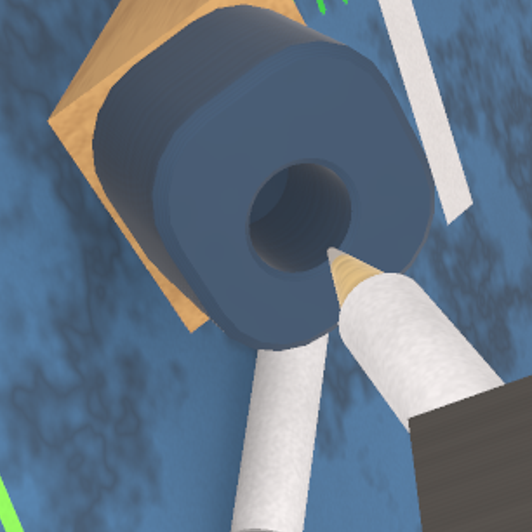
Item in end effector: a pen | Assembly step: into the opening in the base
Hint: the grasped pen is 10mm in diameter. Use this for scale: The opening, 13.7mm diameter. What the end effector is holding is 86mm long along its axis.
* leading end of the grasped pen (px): (331, 251)
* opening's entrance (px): (303, 220)
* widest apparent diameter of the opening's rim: 114 px
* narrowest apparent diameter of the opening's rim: 97 px
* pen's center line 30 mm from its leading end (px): (419, 362)
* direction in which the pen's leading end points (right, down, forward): [-0.26, -0.52, 0.82]
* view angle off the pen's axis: 28°
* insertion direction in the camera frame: [-0.38, -0.45, 0.81]
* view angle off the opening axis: 30°
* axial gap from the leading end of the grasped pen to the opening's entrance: 10.2 mm
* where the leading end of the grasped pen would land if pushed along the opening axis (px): (296, 225)
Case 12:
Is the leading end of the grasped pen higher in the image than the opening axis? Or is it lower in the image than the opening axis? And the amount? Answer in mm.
lower, 0.5 mm
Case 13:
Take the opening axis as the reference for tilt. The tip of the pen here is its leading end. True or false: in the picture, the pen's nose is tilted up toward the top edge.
True
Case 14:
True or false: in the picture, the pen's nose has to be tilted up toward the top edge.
False
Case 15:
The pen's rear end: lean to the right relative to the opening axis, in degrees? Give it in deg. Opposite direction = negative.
-7
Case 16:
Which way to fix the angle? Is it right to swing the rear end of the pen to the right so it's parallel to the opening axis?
yes
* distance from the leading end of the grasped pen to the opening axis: 1.1 mm
